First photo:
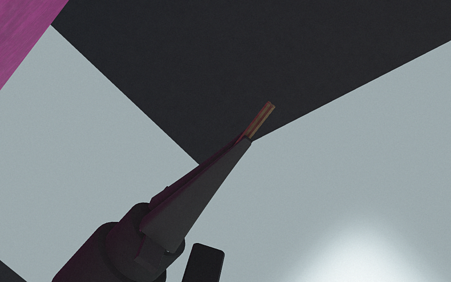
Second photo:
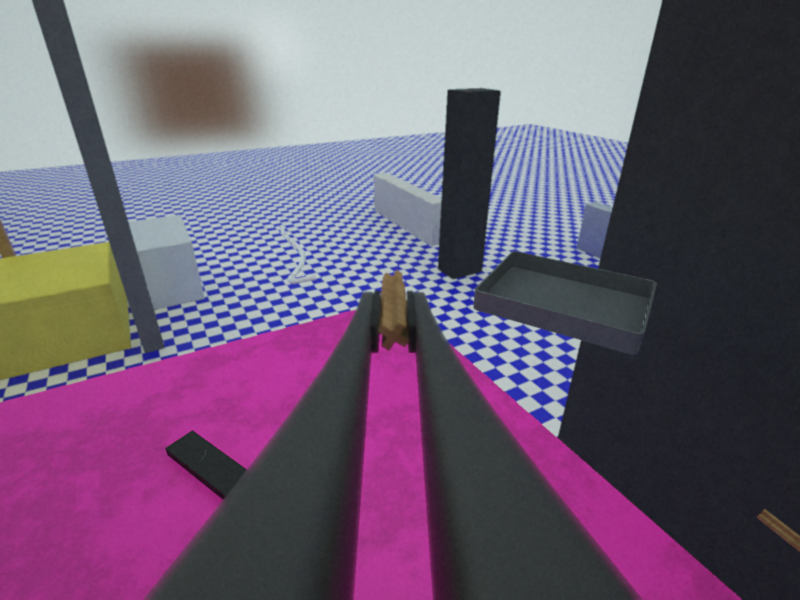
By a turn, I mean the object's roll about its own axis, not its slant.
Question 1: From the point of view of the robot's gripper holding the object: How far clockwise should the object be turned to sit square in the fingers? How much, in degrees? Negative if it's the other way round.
-31.4
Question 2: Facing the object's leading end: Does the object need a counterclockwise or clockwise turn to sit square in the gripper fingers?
clockwise
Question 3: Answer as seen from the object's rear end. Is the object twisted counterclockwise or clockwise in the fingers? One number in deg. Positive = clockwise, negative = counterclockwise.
+31.4
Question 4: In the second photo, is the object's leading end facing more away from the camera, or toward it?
away
